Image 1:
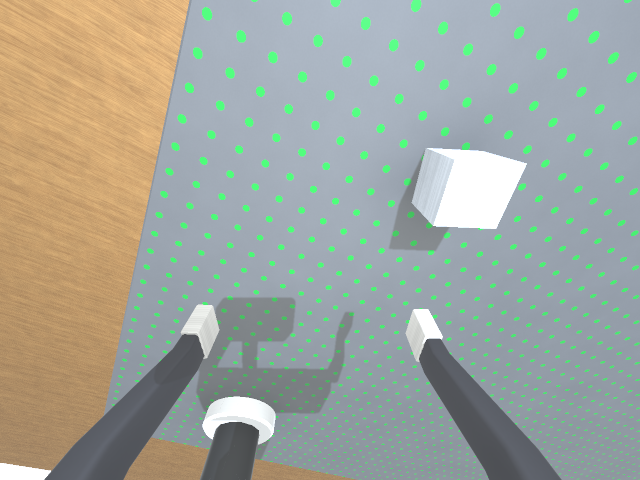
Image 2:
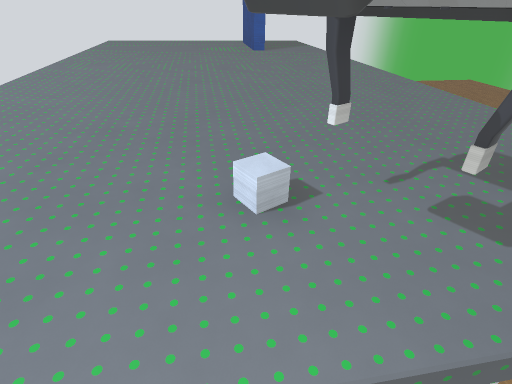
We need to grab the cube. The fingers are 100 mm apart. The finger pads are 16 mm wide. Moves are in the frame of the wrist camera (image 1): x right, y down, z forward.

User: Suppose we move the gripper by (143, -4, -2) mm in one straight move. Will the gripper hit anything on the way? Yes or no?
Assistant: No

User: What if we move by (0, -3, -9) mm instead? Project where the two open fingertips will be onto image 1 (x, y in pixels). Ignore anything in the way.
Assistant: (207, 317) and (415, 321)

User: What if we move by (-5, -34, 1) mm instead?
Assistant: (208, 251) and (397, 255)

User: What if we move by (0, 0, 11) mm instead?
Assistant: (225, 311) and (401, 314)

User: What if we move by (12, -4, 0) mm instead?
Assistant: (240, 311) and (432, 314)

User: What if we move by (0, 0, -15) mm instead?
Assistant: (202, 328) and (420, 332)

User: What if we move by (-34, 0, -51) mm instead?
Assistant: (33, 373) and (361, 377)

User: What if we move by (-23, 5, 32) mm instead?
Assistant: (203, 310) and (356, 312)

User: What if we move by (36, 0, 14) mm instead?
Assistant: (288, 310) and (460, 313)
